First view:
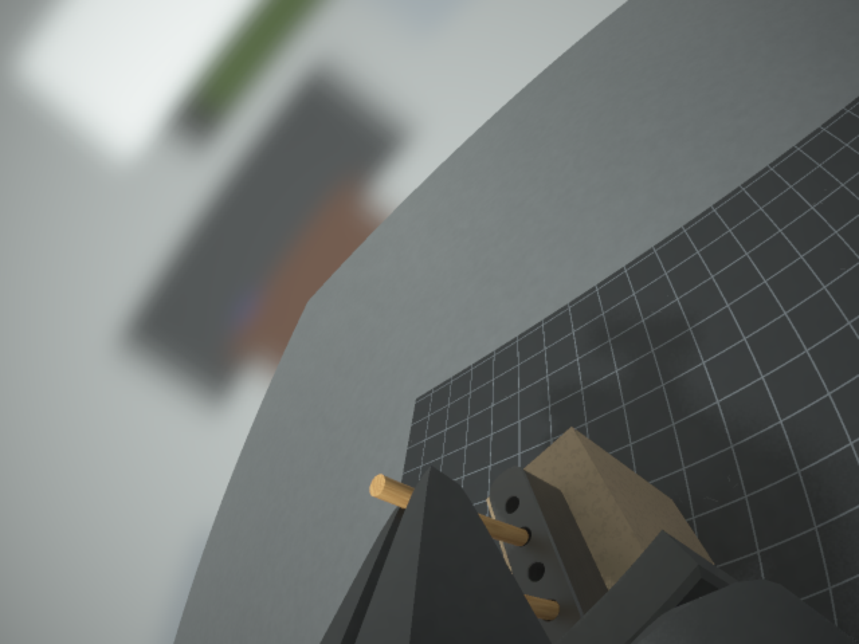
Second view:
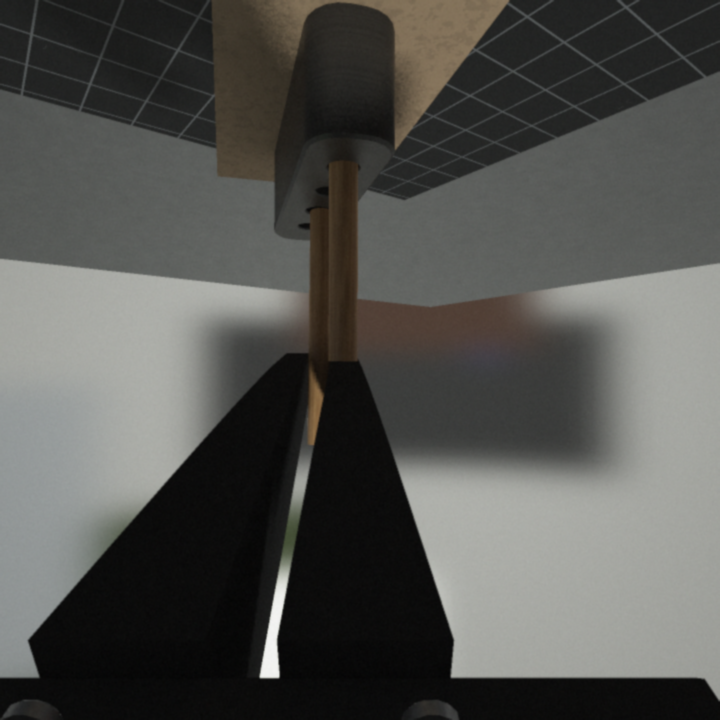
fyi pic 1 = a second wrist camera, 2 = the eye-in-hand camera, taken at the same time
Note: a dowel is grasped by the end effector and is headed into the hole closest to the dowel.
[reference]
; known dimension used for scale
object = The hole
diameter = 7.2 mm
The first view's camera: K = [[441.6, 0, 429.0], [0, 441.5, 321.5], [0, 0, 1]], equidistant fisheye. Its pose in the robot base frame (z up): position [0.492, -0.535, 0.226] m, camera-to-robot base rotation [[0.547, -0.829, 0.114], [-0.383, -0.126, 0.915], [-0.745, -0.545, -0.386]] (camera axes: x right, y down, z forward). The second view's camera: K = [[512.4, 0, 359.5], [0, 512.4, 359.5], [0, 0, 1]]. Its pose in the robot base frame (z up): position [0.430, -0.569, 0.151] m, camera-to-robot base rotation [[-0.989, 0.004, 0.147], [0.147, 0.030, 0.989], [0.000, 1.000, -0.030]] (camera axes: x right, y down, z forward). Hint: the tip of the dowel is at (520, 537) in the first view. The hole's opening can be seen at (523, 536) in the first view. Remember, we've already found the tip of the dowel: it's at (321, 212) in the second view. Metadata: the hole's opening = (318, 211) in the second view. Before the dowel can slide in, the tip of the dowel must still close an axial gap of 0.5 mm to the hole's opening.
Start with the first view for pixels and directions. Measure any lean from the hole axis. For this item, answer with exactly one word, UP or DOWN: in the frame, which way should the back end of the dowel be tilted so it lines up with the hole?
UP
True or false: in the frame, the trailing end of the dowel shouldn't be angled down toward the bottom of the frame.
True
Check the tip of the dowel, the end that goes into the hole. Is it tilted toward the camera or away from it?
Away from it
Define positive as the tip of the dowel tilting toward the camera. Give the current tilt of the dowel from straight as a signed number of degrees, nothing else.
-5
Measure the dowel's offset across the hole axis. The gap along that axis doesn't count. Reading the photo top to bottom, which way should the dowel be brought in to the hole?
Toward the top
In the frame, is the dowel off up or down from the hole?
down
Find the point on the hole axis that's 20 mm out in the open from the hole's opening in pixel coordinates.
(485, 521)
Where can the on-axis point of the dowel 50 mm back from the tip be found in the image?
(419, 502)
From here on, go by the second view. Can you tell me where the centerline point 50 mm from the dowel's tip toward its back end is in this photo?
(320, 386)
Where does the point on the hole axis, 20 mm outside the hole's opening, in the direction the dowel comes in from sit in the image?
(318, 280)
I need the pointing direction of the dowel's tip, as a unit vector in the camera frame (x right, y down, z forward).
[0.00, -0.99, 0.13]
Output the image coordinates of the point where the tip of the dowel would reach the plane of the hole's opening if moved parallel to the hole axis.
(321, 211)
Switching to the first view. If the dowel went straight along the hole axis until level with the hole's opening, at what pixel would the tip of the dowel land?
(521, 538)
